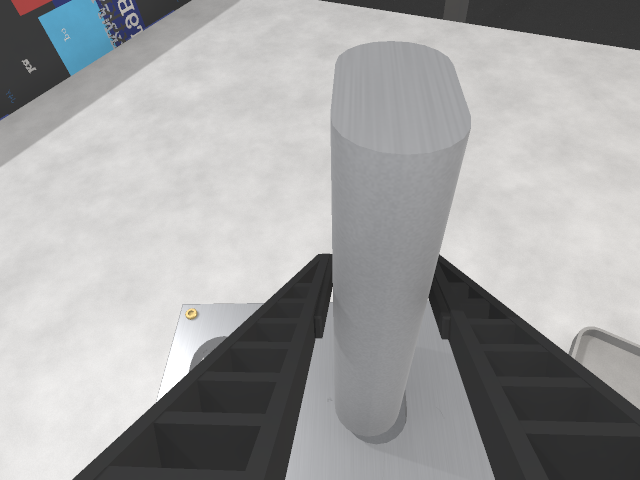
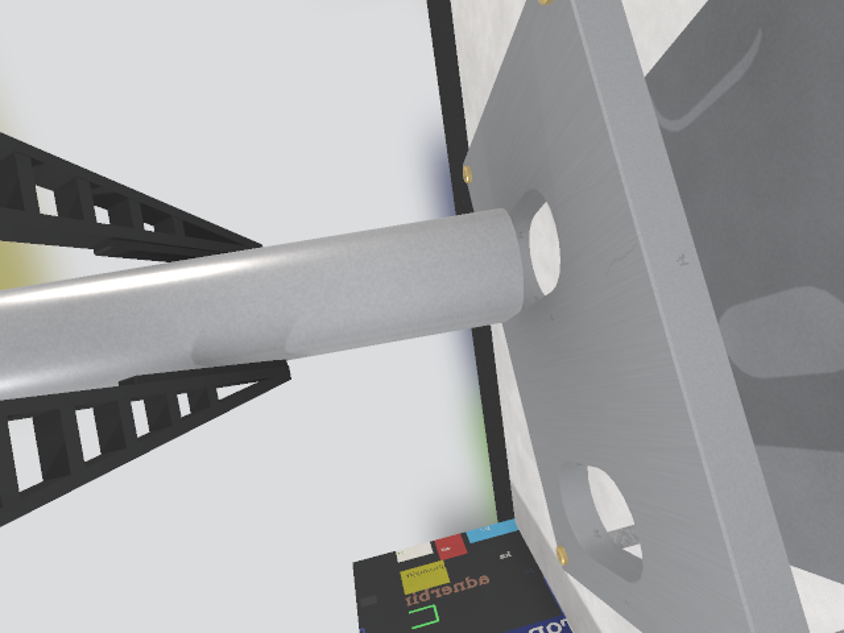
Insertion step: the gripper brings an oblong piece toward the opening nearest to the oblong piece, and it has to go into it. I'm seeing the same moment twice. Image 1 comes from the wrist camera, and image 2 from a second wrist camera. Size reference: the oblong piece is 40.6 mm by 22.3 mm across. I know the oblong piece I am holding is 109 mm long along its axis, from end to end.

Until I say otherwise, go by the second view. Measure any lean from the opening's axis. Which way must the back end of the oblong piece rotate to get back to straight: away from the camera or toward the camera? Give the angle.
Toward the camera, 5°
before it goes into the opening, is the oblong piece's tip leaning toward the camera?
yes
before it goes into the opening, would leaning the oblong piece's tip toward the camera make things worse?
yes
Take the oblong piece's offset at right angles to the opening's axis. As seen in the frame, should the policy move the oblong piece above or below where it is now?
Above
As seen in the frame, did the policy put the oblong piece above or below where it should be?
Below
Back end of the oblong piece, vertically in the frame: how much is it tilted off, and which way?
2°, up
